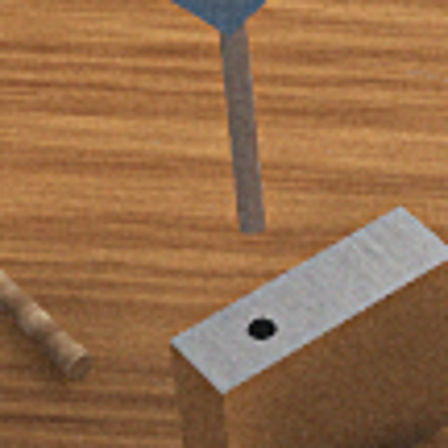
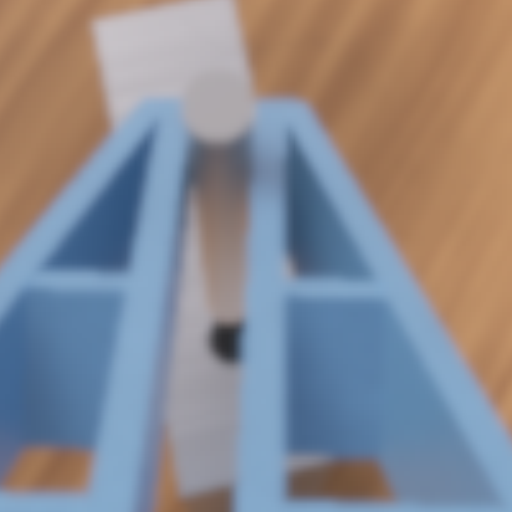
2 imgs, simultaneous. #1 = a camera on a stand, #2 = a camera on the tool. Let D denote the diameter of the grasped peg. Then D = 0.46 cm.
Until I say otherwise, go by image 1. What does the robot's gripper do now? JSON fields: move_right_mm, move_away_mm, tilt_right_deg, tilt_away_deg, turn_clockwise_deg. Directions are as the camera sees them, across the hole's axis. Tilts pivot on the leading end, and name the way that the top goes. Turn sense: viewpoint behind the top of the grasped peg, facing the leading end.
{"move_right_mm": -0.2, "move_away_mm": -0.1, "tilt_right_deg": 0, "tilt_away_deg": 0, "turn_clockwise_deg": 0}
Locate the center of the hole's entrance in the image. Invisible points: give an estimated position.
(262, 329)
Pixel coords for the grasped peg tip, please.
(252, 225)
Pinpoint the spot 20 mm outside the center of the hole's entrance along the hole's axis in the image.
(253, 245)
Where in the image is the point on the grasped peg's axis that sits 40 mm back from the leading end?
(234, 41)
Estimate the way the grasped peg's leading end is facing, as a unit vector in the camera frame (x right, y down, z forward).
[0.01, 0.78, 0.62]
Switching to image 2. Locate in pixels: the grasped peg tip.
(229, 297)
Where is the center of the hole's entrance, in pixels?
(231, 339)
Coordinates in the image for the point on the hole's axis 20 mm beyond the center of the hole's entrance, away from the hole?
(229, 307)
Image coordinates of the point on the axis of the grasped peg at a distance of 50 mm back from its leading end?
(221, 175)
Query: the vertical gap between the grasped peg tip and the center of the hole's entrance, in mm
24.6 mm
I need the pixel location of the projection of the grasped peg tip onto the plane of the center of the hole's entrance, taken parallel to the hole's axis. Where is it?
(231, 337)
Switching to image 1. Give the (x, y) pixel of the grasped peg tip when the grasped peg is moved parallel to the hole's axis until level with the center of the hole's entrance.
(262, 328)
